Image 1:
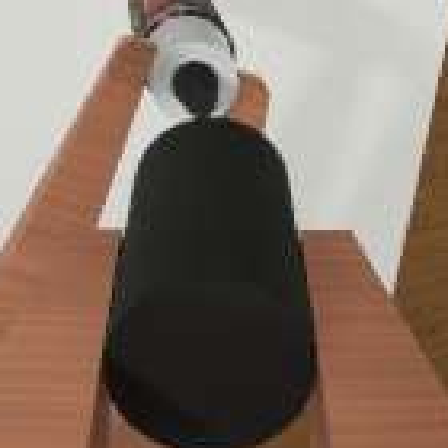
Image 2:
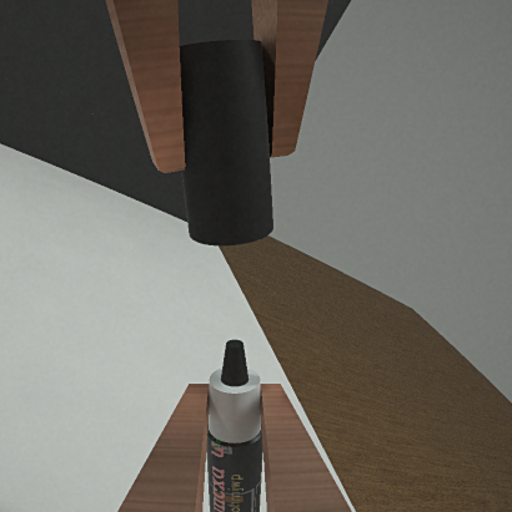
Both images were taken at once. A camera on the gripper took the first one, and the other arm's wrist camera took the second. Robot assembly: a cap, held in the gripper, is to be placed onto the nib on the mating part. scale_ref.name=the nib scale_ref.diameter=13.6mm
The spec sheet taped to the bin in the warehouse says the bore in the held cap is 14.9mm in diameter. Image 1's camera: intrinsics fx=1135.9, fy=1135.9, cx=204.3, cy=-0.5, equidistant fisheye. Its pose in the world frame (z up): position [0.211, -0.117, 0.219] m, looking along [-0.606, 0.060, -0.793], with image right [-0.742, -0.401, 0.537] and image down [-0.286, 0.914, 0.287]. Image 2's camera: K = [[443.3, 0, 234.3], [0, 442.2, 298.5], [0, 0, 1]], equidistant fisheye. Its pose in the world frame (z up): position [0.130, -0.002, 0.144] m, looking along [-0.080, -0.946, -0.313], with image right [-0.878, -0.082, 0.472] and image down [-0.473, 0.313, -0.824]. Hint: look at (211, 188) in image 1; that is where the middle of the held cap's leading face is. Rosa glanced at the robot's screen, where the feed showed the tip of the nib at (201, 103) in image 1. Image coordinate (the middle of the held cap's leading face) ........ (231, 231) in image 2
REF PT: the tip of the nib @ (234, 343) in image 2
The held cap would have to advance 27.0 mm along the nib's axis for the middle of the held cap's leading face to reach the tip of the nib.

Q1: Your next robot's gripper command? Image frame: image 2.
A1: Tilt the cap's rear end 5° to the right and 5° further from the camera, pivoting on its leading end. Move the cap 0.7 mm to the right and 2.3 mm further from the camera. Then push it straight on.
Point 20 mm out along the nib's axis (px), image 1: (217, 151)
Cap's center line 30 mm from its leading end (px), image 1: (210, 327)
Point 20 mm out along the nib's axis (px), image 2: (234, 260)
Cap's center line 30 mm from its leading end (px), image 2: (218, 81)
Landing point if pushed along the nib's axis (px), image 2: (231, 348)
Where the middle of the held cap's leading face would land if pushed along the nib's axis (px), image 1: (190, 118)
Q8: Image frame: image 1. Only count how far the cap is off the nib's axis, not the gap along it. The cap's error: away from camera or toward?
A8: Away from the camera.
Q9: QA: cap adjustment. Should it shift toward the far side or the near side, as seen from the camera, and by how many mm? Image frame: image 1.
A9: Near side, 1.5 mm
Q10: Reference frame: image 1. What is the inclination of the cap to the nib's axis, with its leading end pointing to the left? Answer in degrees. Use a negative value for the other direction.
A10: -7
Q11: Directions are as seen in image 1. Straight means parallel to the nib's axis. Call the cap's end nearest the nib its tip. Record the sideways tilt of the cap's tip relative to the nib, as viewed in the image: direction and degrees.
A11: Right, 7°
